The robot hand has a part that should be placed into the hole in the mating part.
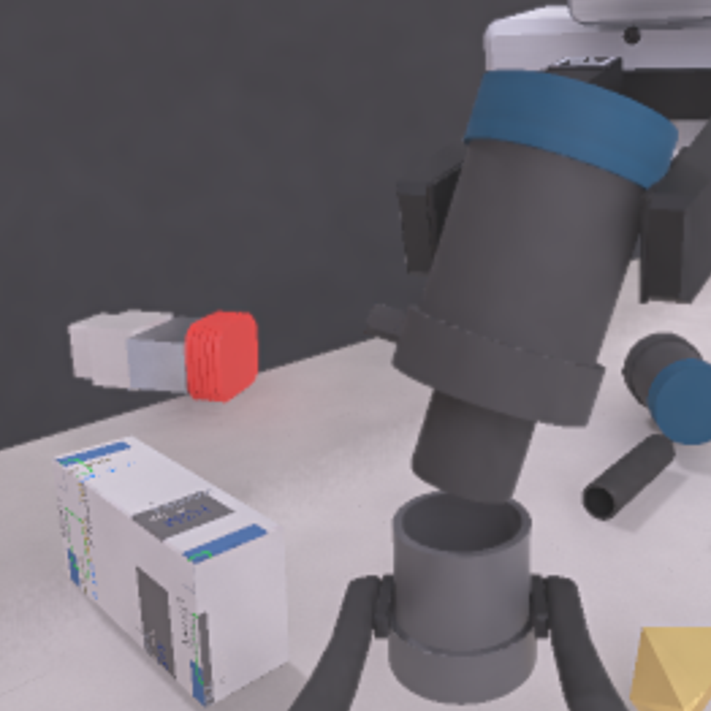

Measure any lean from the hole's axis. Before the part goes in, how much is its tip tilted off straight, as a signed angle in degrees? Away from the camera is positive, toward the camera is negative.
-10°
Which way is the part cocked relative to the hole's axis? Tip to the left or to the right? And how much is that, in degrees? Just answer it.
left, 18°
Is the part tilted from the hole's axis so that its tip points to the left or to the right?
left
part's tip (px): (460, 482)
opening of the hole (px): (462, 519)
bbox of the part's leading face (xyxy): [411, 462, 509, 503]
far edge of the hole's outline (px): (461, 492)
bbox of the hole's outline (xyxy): [401, 492, 522, 551]
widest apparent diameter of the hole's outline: 121 px
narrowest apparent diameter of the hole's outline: 60 px
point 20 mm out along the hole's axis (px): (461, 410)
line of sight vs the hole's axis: 61°
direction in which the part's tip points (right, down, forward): [-0.30, 0.95, 0.10]
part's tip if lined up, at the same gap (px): (461, 483)
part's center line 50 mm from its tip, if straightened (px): (458, 179)
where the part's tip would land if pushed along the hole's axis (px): (460, 519)
